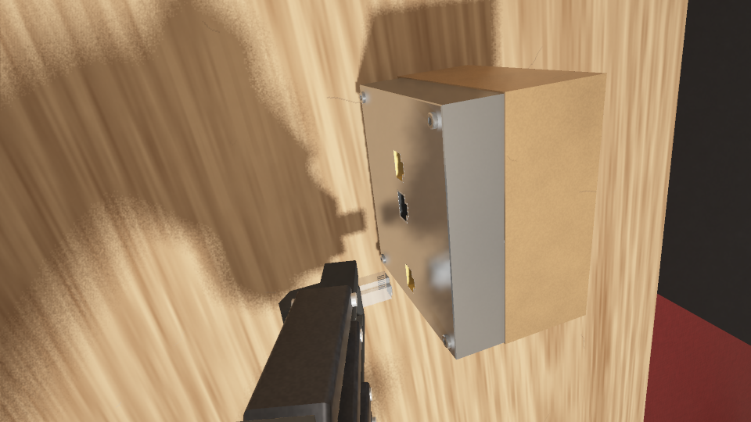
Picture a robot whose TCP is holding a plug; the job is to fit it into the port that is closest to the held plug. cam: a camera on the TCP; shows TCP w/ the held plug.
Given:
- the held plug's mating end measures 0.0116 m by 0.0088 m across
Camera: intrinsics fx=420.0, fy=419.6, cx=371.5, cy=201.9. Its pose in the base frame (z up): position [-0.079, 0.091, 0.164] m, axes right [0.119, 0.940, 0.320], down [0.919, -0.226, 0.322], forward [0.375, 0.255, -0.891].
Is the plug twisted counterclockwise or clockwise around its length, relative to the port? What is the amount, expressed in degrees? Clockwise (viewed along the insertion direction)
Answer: 0.0°

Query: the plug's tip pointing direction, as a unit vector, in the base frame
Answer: [0.00, 1.00, 0.00]

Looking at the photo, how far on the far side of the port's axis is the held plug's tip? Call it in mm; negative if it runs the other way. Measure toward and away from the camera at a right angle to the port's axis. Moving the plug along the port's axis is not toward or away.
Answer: -0.3

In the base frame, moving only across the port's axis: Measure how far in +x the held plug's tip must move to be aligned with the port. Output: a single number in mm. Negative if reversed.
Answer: 0.2

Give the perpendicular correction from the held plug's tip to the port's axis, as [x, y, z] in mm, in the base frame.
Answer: [0.2, 0.0, -0.2]

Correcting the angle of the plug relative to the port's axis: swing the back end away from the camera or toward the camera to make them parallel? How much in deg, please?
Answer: 0.1° away

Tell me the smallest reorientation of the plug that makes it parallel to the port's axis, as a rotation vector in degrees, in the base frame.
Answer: [0, 0, 0]

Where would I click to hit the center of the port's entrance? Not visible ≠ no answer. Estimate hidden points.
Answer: [409, 278]

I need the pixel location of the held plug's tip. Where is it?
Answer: [388, 284]

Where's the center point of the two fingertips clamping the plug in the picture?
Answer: [345, 291]

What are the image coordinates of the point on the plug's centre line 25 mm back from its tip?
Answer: [337, 299]

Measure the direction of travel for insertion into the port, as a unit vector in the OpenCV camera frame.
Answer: [0.94, -0.23, 0.26]

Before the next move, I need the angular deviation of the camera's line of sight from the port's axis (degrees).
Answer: 73.0

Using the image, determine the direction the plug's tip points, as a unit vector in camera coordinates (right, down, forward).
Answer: [0.94, -0.22, 0.26]

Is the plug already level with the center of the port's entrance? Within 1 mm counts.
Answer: no

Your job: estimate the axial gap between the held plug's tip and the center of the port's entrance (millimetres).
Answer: 11.0

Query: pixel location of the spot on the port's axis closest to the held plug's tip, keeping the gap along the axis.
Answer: [388, 284]

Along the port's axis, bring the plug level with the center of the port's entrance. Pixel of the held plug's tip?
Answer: [409, 278]

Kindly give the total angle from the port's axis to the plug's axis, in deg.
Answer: 0.1
